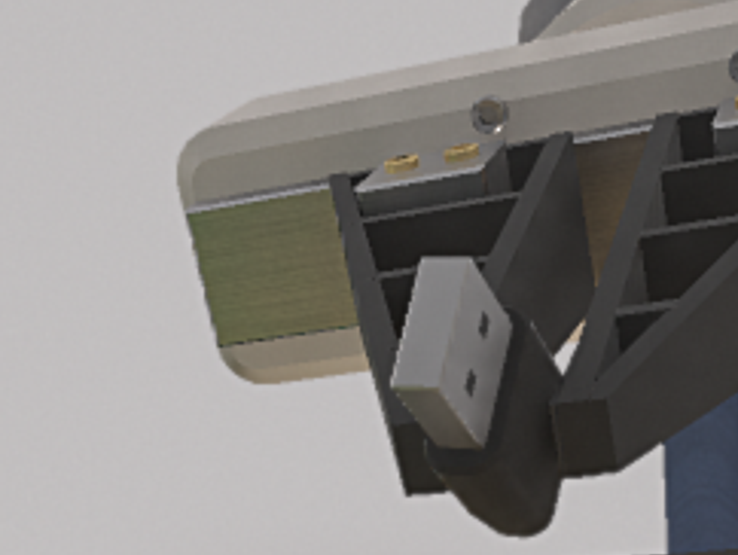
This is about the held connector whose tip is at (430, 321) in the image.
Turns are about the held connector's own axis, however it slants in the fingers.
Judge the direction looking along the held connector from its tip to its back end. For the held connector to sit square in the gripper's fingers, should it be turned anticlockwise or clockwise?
anticlockwise
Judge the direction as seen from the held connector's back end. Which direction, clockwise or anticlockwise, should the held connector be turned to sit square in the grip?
clockwise
